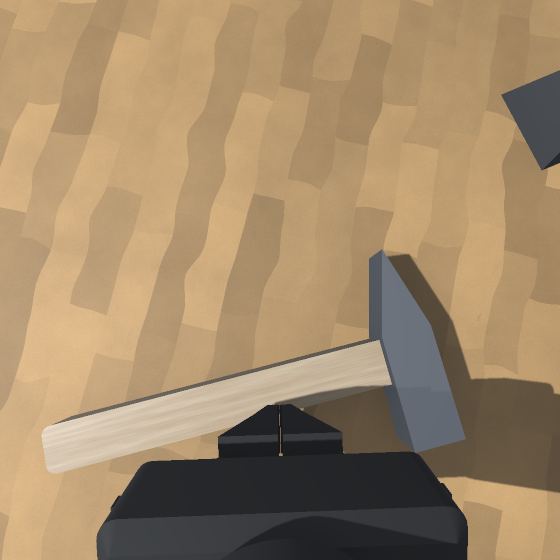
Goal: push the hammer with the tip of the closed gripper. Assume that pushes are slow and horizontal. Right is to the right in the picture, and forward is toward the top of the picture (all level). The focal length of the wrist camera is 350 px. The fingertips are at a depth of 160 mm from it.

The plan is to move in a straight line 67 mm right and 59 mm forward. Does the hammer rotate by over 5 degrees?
Yes

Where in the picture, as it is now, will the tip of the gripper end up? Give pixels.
(419, 291)

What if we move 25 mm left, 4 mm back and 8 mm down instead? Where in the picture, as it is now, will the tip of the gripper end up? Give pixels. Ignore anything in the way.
(226, 424)
